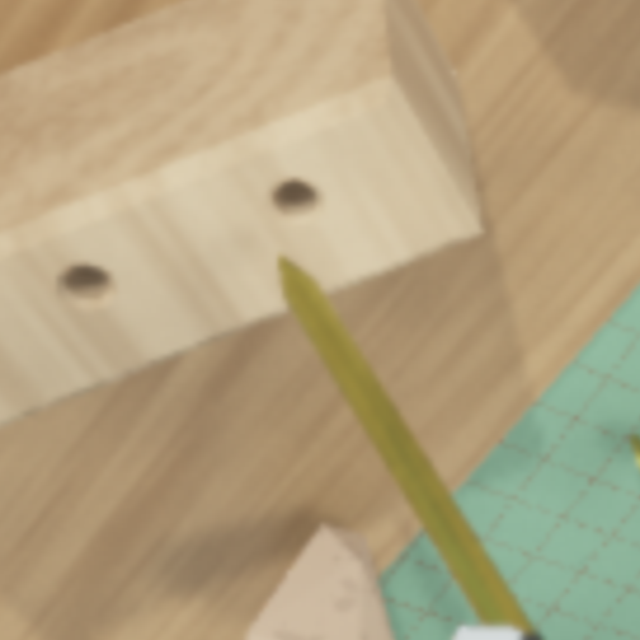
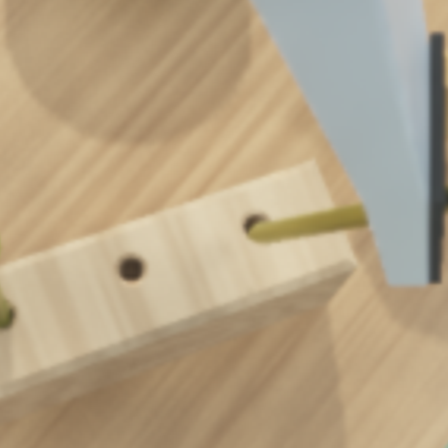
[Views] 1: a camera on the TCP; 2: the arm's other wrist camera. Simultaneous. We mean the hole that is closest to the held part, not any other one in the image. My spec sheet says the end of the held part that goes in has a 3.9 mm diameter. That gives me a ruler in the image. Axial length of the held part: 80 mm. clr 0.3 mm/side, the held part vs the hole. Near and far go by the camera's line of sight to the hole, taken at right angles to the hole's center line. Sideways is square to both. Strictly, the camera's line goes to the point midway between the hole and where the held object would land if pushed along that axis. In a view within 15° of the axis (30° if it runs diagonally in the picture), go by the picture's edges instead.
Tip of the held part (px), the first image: (279, 255)
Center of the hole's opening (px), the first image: (295, 202)
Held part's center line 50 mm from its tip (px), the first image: (480, 580)
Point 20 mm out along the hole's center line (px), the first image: (299, 309)
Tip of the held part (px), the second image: (247, 236)
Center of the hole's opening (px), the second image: (256, 225)
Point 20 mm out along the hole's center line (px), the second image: (268, 196)
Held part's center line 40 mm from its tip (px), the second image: (356, 216)
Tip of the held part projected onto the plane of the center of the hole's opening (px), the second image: (244, 243)
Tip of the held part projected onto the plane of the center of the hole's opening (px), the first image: (278, 230)
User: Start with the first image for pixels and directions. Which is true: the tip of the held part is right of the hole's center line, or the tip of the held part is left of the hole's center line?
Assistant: Left
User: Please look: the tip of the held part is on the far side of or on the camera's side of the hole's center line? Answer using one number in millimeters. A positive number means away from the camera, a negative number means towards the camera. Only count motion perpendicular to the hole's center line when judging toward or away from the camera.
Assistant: 3.6
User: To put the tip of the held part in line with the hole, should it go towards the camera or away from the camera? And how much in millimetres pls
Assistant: Towards, 3.6 mm
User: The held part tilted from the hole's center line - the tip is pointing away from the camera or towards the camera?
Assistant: Towards
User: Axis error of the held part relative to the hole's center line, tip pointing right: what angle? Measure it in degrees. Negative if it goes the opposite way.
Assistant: -19.9
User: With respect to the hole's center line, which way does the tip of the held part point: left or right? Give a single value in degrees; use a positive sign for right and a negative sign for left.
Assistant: -19.9
